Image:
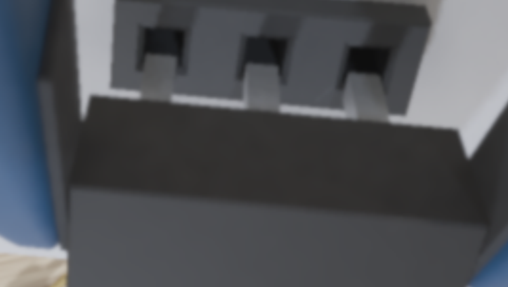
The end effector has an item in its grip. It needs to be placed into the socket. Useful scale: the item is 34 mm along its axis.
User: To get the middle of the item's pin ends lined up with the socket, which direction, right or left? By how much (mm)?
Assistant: right, 1 mm
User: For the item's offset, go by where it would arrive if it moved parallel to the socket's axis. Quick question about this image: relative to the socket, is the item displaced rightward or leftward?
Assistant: It's displaced leftward.
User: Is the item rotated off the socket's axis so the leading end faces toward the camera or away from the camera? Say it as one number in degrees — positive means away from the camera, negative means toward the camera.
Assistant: 0.1
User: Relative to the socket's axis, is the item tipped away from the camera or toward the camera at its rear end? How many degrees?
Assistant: toward, 0.1°
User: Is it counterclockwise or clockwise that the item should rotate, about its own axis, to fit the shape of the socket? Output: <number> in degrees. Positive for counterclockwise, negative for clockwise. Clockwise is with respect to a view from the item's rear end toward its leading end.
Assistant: 0.0
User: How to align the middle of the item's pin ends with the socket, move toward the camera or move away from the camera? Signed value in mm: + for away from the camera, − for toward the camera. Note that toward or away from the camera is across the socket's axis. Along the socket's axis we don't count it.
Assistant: -2
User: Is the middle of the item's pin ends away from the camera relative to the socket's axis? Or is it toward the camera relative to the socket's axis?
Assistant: away
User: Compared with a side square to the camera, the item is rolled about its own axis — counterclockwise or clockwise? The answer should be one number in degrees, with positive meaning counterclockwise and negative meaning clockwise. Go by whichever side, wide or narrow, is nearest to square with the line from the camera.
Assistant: -10.0
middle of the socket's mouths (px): [264, 59]
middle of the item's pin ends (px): [260, 78]
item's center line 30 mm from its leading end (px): [265, 233]
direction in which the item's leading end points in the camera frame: [0.09, -0.63, 0.77]
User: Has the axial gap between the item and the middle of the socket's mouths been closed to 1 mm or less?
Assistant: yes
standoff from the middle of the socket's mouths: 0 mm
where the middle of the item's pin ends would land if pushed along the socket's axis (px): [260, 77]
